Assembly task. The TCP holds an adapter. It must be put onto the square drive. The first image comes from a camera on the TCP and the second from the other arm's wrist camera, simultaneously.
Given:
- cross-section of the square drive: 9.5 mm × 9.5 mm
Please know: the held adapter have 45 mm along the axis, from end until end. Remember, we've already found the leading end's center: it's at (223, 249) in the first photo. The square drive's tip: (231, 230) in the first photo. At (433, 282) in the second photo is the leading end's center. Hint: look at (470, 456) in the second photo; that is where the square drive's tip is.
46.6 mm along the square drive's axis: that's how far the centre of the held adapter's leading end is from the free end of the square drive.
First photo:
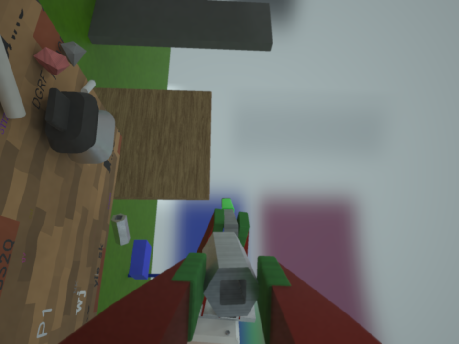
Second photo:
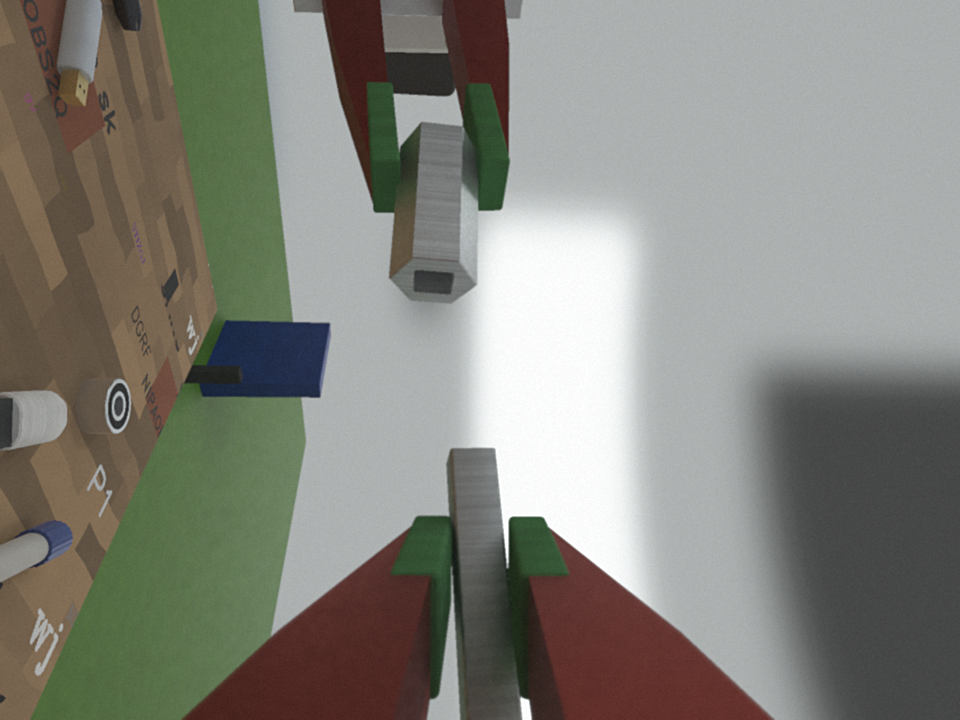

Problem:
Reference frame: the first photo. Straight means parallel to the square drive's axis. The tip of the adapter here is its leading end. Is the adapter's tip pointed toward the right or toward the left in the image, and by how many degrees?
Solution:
Toward the left, 4°
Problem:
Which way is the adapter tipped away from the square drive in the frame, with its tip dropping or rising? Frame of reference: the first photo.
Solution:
rising
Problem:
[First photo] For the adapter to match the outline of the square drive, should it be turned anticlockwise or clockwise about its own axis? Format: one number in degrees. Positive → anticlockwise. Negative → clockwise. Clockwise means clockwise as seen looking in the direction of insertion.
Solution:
1
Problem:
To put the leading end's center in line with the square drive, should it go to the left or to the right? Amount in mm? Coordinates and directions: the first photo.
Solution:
Right, 5.9 mm
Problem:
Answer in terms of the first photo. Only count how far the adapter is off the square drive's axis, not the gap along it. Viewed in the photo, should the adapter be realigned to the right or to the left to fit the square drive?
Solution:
Right
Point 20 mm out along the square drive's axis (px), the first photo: (232, 237)
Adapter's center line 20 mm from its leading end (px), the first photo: (226, 265)
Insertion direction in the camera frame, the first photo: [-0.03, -0.01, 1.00]
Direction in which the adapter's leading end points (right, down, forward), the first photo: [-0.10, -0.09, 0.99]
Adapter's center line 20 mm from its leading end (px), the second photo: (436, 219)
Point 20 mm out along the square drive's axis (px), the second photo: (464, 374)
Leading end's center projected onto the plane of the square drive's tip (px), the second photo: (442, 457)
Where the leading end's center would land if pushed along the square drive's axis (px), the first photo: (222, 230)
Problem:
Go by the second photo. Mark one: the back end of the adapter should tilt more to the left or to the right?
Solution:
left
